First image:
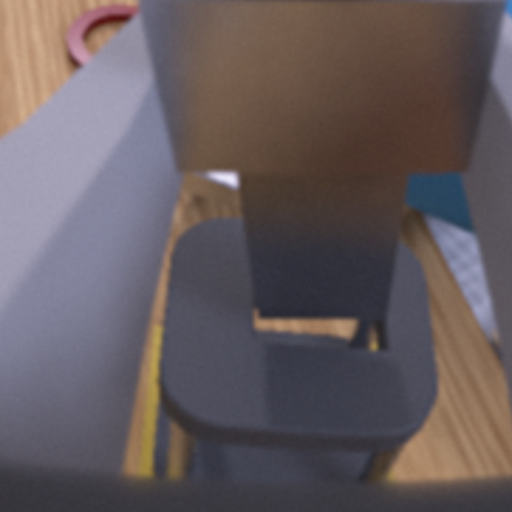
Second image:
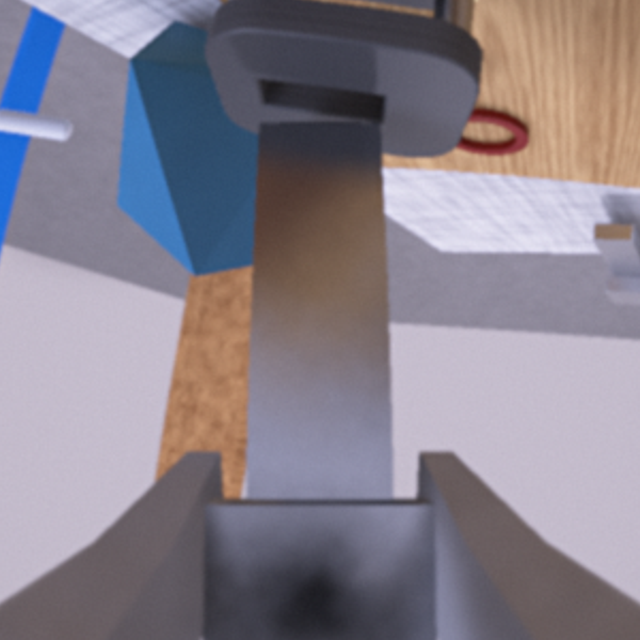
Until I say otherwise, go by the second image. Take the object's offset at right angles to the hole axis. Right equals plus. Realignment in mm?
-1 mm
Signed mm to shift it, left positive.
1 mm
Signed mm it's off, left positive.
-1 mm
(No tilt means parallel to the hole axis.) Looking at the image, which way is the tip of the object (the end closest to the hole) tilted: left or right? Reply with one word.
left
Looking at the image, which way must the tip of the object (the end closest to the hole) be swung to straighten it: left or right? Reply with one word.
right
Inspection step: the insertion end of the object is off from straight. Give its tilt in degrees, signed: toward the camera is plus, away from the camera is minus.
-13°
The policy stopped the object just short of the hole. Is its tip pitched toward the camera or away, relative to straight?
Its tip is pitched away from the camera.
